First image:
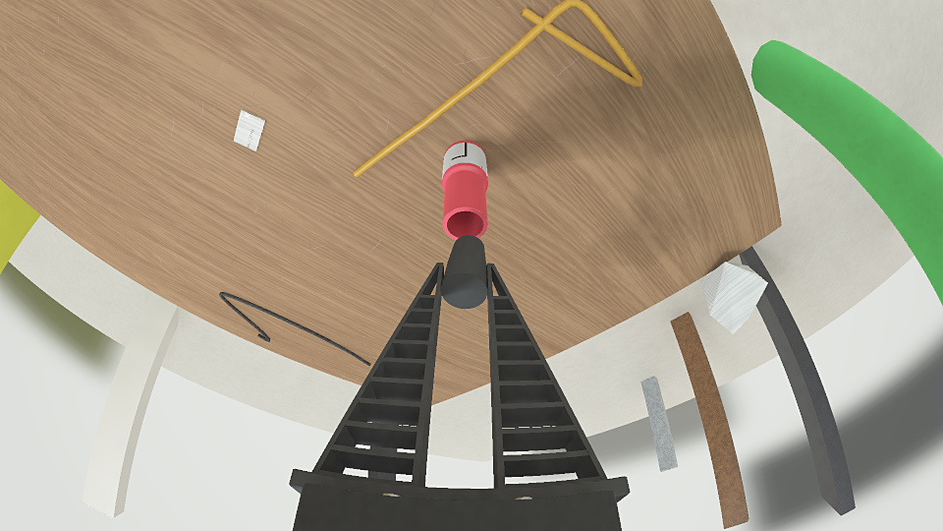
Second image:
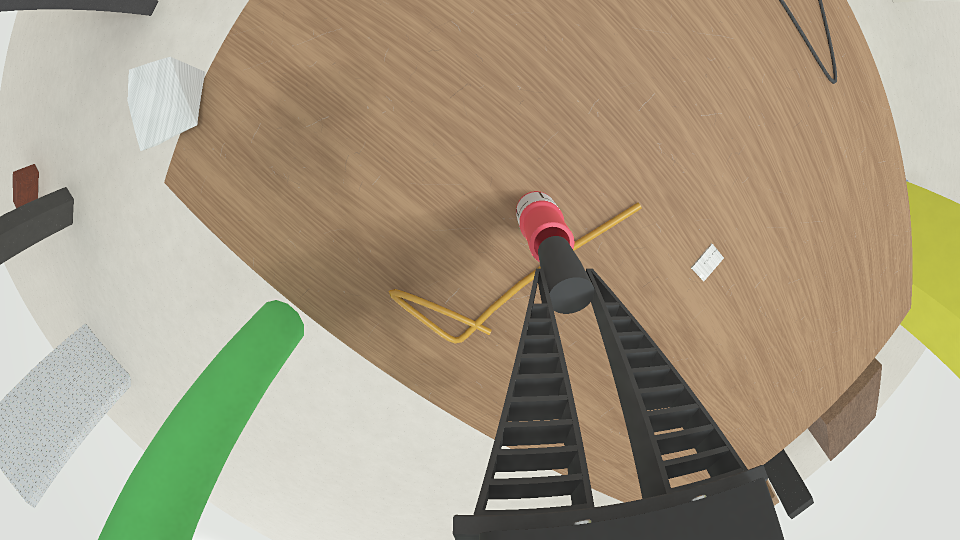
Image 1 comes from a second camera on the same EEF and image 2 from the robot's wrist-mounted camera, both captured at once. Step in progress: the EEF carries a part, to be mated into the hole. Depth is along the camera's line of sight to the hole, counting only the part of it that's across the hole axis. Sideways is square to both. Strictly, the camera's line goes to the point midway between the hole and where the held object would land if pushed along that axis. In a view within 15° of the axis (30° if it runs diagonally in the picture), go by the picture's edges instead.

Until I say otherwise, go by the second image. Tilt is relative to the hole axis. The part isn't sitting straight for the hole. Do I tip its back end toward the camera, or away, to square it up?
Toward
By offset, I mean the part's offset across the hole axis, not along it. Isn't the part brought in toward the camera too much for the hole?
Yes
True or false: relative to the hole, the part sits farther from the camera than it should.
False
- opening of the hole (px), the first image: x=465, y=225
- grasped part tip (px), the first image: x=468, y=248
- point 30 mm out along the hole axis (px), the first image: x=465, y=262
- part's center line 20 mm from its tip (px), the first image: x=466, y=269
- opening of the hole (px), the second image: x=552, y=244
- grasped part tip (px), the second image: x=553, y=249
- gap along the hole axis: 16.7 mm
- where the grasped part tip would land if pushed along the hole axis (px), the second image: x=549, y=239
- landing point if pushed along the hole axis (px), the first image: x=468, y=229
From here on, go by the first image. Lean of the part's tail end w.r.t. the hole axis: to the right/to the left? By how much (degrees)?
left, 4°
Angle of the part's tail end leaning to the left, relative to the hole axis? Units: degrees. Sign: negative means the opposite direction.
4
